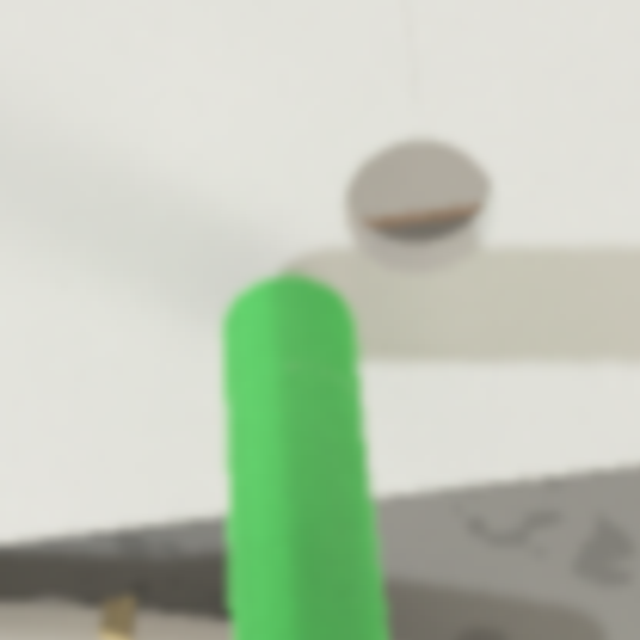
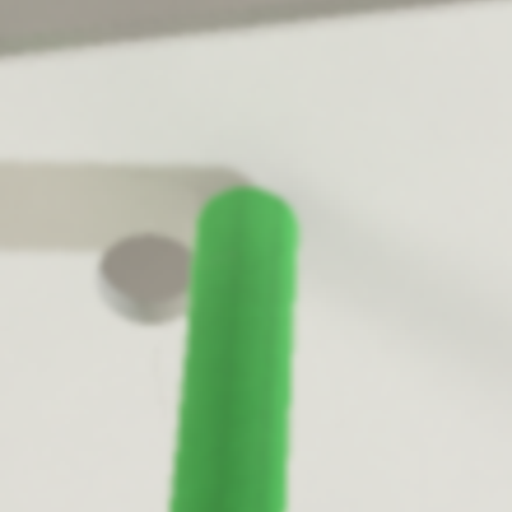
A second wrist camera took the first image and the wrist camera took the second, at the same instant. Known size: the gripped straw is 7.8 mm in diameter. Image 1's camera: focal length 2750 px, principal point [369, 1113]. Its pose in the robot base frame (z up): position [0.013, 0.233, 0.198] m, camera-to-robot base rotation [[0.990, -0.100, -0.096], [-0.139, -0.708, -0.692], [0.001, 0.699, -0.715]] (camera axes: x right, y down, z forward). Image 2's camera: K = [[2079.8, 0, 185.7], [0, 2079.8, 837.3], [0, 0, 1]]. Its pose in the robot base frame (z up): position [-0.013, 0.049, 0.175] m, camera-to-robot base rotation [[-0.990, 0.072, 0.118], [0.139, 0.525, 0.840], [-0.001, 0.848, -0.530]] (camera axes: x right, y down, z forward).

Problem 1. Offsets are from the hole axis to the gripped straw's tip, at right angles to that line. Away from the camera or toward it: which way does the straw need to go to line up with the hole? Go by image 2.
away
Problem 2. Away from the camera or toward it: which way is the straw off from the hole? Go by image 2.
toward
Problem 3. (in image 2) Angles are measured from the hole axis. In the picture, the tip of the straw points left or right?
right
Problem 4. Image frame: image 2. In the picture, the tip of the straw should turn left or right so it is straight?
left
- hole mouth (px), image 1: [419, 207]
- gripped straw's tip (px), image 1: [288, 333]
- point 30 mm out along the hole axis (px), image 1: [437, 559]
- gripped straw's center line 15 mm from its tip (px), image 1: [300, 503]
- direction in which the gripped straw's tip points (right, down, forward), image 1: [-0.06, -0.78, 0.62]
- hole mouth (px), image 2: [150, 280]
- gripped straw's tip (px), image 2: [247, 231]
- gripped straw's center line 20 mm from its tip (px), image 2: [235, 402]
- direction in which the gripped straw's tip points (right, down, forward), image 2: [0.06, -0.77, 0.63]
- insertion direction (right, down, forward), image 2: [0.02, -0.78, 0.63]
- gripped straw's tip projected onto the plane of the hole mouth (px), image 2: [247, 211]
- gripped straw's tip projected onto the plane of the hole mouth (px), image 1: [288, 306]
